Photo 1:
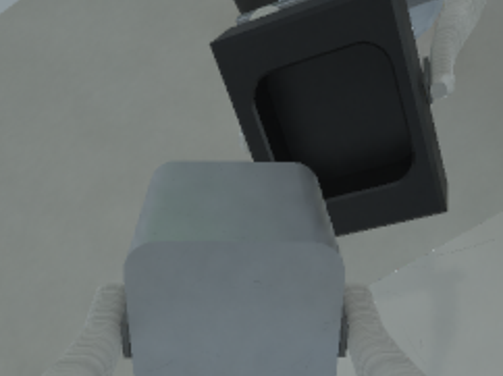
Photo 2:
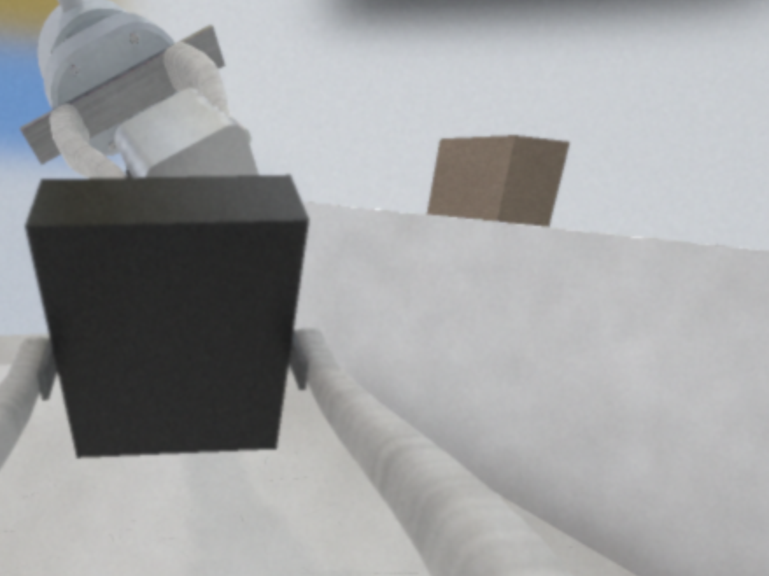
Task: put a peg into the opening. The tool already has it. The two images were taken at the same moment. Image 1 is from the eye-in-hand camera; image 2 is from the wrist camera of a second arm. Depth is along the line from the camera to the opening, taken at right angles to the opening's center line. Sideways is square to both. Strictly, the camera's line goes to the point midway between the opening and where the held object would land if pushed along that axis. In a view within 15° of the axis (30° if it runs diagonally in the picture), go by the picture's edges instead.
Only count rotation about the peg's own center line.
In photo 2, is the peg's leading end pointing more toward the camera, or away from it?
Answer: toward
